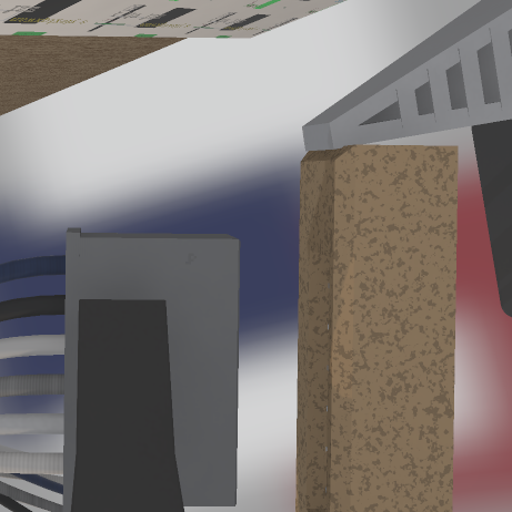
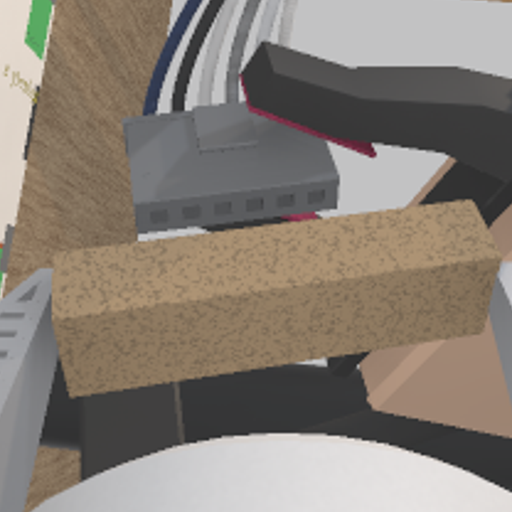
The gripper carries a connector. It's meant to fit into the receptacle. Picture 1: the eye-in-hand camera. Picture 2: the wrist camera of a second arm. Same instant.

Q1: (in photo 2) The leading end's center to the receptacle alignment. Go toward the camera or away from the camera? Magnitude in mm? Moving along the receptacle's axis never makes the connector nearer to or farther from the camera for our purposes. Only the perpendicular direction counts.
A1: 4 mm away
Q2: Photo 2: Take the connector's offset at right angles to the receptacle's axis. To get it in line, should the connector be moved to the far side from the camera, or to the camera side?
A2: To the far side from the camera, 4 mm.
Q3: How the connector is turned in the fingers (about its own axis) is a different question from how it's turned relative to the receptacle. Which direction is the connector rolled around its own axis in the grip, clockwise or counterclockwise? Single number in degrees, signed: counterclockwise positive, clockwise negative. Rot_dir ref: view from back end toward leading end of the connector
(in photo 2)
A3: -31
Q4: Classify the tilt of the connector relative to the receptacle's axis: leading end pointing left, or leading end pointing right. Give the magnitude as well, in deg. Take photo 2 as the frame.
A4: 0 degrees
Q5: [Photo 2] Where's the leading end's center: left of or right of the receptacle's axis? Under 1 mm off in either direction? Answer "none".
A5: Left
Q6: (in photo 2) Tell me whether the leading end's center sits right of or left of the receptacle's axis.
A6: Left
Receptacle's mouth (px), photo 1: (317, 388)
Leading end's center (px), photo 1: (233, 365)
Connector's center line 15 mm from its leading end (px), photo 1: (133, 364)
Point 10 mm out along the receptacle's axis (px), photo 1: (249, 388)
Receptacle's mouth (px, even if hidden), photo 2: (261, 264)
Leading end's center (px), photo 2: (238, 206)
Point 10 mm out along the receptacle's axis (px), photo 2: (252, 225)
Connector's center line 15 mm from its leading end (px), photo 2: (227, 155)
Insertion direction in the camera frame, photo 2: [0.19, 0.61, -0.77]
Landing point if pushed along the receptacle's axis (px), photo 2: (249, 251)
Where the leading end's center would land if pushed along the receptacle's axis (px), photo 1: (309, 365)
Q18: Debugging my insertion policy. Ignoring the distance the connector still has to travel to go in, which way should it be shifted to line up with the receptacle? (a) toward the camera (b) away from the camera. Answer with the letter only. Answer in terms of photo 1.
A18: a
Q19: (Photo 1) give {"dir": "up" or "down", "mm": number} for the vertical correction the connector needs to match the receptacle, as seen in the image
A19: {"dir": "down", "mm": 3}
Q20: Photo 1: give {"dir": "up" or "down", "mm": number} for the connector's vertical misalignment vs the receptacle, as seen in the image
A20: {"dir": "up", "mm": 3}
